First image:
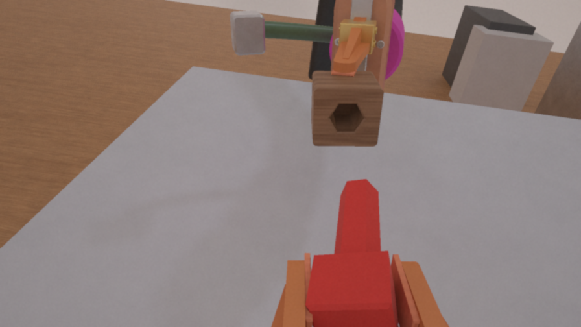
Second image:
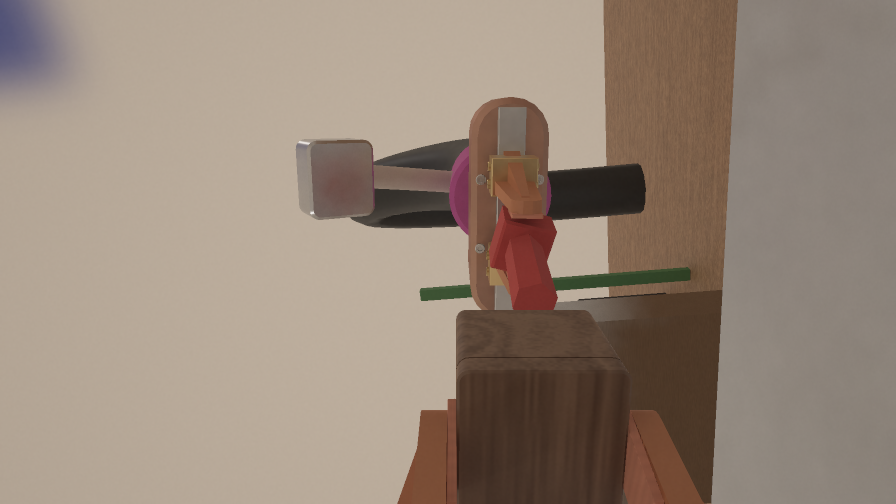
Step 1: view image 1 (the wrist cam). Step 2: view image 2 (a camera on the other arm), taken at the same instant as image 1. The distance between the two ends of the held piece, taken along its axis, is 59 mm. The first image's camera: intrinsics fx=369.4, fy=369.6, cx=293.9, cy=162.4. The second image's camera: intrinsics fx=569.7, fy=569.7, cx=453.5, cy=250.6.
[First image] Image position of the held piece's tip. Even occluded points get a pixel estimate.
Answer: x=359, y=193
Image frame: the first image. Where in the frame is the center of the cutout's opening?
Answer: x=346, y=118
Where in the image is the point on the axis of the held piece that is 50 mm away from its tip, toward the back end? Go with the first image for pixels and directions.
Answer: x=355, y=303
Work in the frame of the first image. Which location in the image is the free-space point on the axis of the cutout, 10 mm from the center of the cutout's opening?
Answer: x=349, y=127
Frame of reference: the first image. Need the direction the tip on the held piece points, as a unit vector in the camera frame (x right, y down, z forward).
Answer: [0.17, -0.51, 0.84]
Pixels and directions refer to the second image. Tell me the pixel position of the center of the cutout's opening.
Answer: x=522, y=377
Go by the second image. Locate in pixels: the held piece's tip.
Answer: x=535, y=303
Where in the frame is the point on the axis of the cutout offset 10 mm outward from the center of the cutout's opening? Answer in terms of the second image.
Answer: x=517, y=358
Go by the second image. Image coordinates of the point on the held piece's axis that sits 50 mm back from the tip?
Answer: x=521, y=241
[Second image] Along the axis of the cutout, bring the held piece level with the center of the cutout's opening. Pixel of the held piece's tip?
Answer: x=565, y=377
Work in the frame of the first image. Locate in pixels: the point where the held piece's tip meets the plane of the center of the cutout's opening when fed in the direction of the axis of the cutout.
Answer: x=345, y=136
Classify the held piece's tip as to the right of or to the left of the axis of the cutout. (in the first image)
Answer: left
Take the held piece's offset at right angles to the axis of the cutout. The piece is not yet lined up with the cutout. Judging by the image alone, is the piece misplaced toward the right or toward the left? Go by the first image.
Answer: Toward the left
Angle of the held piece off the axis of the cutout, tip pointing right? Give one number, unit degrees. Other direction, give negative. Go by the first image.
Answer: 9
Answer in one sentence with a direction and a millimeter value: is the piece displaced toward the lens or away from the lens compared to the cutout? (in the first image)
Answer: It is displaced 9 mm away from the lens.
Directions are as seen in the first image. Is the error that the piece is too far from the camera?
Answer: Yes
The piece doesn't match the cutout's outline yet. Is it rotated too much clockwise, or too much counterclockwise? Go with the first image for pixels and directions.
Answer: It's rotated too much counterclockwise.
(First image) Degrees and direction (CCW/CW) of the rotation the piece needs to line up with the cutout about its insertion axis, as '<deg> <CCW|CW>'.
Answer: 14 CW
